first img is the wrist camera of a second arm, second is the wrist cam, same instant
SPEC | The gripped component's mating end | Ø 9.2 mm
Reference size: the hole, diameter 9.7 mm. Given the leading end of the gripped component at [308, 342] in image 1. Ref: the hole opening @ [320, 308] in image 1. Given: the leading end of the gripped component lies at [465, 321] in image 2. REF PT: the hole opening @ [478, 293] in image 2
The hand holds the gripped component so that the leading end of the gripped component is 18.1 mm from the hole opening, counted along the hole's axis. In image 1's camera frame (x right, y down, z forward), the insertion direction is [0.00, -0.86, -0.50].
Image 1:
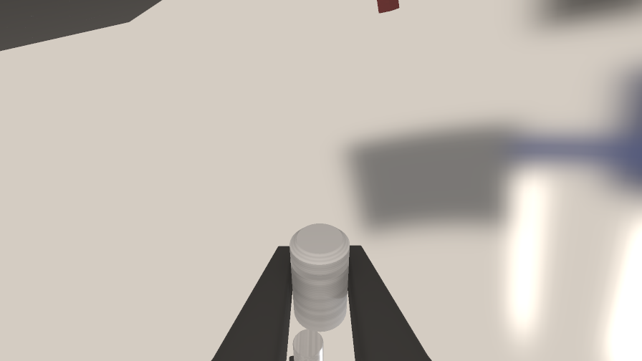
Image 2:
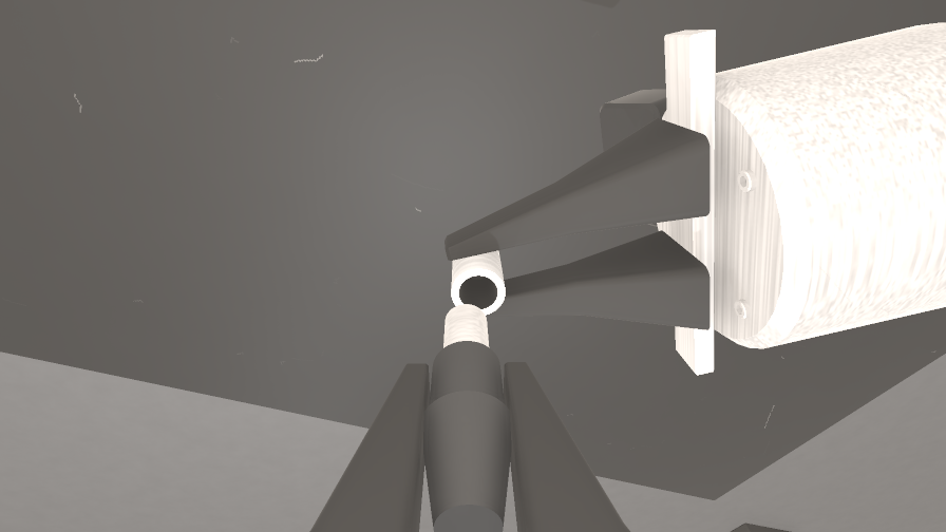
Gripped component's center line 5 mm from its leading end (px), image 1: [308, 352]
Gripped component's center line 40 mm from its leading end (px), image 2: [467, 470]
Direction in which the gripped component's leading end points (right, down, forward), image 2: [-0.02, -0.44, 0.90]
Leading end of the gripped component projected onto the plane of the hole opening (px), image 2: [465, 282]
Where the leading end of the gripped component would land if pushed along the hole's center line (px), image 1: [306, 300]
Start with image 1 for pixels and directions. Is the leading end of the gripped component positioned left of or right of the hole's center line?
Left
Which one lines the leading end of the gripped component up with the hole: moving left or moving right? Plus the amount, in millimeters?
Right, 3.6 mm
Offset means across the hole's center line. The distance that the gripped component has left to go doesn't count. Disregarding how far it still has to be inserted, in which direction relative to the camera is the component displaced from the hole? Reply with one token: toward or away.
away
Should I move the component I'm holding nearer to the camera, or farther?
I should move it nearer.
